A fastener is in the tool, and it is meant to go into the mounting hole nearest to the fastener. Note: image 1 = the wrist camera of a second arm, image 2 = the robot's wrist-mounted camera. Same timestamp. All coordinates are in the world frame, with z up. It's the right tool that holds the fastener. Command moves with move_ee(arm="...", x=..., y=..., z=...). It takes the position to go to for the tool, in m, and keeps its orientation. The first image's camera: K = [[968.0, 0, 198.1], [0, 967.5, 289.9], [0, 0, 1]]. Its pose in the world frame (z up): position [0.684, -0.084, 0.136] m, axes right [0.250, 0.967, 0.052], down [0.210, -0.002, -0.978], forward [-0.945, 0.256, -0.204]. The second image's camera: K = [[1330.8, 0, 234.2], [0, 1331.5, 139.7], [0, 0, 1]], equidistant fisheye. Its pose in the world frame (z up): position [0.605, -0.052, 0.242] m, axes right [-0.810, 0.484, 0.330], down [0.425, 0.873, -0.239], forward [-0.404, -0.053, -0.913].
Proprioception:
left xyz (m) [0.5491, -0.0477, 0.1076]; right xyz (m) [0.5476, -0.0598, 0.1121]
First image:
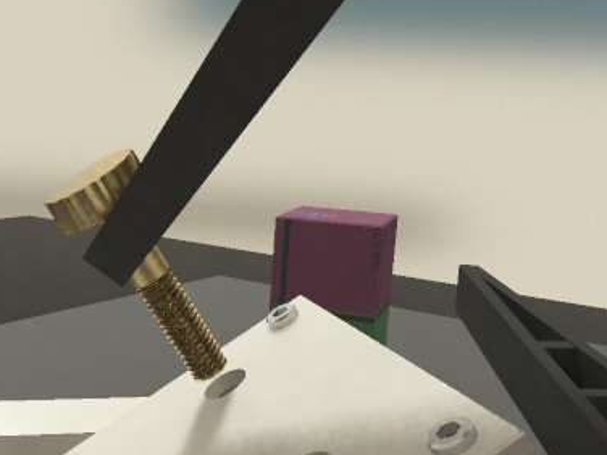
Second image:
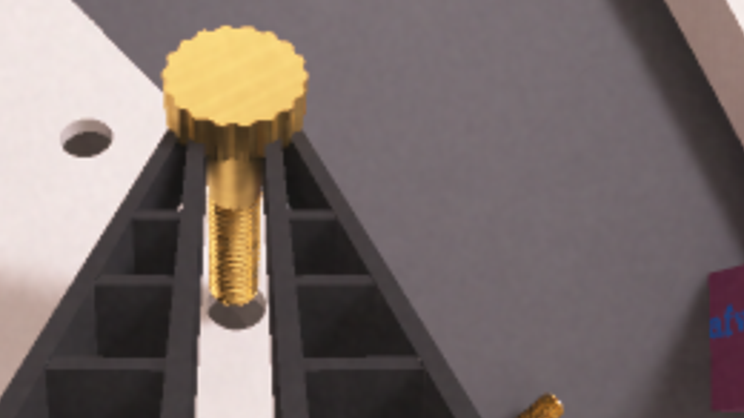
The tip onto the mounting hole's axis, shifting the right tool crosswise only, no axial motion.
move_ee(arm="right", x=0.5477, y=-0.0593, z=0.1124)
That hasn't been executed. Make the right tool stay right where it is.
move_ee(arm="right", x=0.5476, y=-0.0598, z=0.1121)
